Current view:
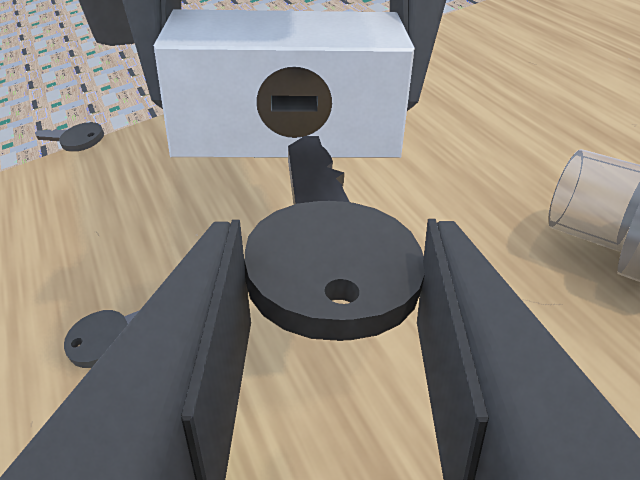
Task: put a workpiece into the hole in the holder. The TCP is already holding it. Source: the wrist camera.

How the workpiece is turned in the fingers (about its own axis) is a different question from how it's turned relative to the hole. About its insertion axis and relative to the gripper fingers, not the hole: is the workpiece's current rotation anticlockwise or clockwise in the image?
clockwise
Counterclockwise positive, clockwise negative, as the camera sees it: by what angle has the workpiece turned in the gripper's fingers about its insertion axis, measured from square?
-4°
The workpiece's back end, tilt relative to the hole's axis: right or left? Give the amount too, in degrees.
right, 4 degrees
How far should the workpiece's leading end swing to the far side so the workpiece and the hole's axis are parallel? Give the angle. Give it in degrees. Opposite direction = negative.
3
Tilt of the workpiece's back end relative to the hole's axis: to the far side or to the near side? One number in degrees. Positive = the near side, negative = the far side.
-3
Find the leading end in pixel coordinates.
(311, 142)
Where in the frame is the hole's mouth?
(294, 103)
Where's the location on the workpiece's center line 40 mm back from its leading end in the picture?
(345, 327)
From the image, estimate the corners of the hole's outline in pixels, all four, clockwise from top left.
(270, 95), (317, 95), (317, 111), (271, 111)
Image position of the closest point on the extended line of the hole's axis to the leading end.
(295, 144)
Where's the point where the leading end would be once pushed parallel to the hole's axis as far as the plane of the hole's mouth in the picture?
(308, 102)
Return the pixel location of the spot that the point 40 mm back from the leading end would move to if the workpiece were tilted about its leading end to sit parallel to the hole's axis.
(321, 316)
